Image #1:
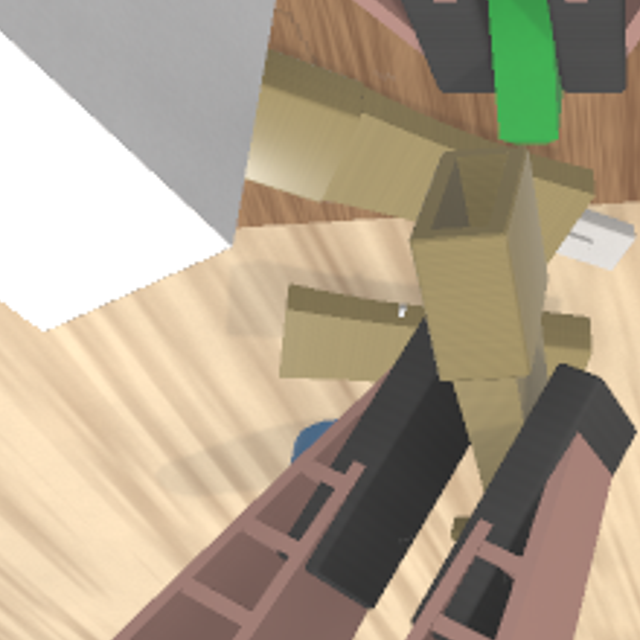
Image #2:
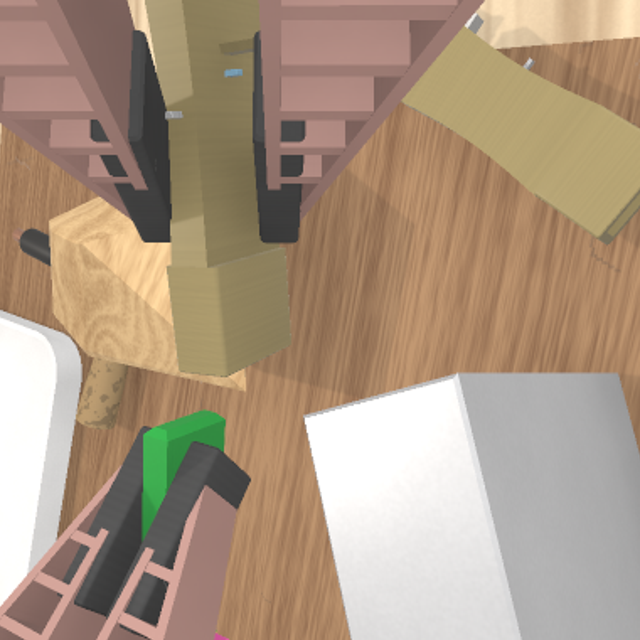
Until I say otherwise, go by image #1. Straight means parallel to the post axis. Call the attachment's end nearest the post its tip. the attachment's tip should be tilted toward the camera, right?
yes

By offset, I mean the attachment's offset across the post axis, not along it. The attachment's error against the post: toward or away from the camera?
Away

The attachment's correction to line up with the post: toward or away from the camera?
Toward

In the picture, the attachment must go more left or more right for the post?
More right

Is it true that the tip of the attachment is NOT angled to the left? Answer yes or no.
no
